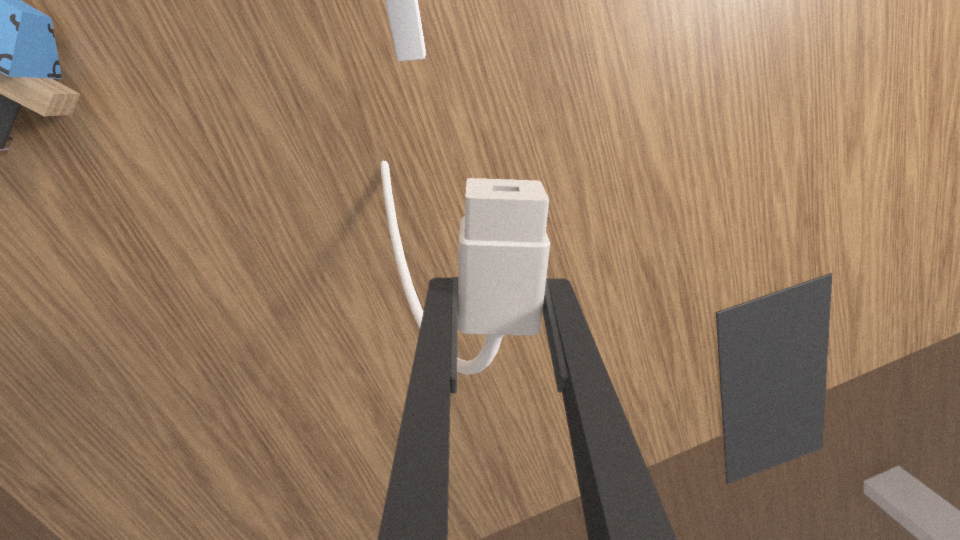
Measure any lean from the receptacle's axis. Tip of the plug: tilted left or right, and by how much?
Right by 7°

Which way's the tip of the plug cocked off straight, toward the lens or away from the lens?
Away

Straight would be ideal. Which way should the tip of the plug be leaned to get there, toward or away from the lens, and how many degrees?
Toward the lens, 22°

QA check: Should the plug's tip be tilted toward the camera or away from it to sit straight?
The tip should be tilted 22° toward the camera.

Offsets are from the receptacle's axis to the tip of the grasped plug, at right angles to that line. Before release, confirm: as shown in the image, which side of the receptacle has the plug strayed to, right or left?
Left

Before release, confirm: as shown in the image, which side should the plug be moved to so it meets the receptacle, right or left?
Right

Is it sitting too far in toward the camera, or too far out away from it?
Too far out away from it

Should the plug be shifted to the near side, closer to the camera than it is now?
Yes

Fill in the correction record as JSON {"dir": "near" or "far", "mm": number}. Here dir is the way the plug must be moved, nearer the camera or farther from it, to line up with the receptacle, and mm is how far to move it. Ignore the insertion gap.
{"dir": "near", "mm": 9.0}
